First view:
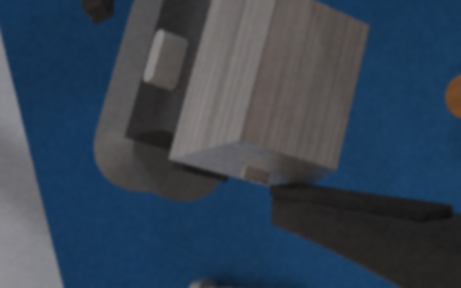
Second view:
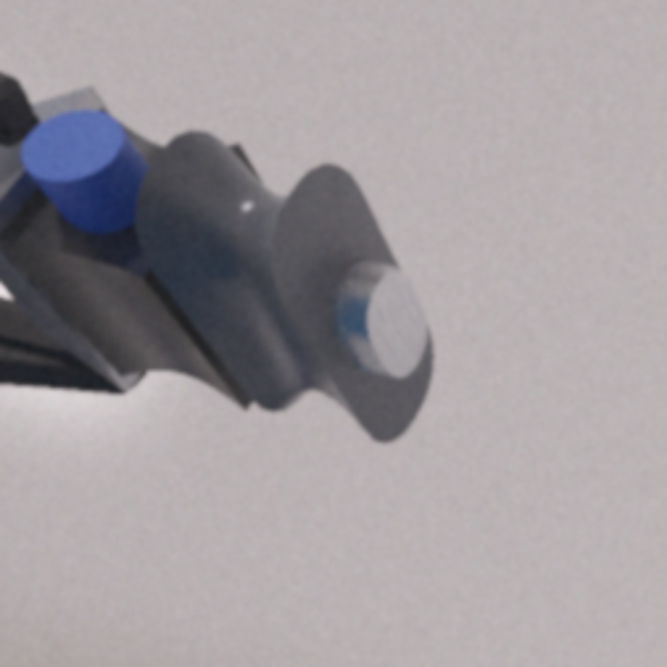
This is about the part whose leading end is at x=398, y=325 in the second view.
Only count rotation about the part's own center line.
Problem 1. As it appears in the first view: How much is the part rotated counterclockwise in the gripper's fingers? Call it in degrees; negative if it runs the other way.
-17

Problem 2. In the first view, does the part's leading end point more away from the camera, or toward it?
away
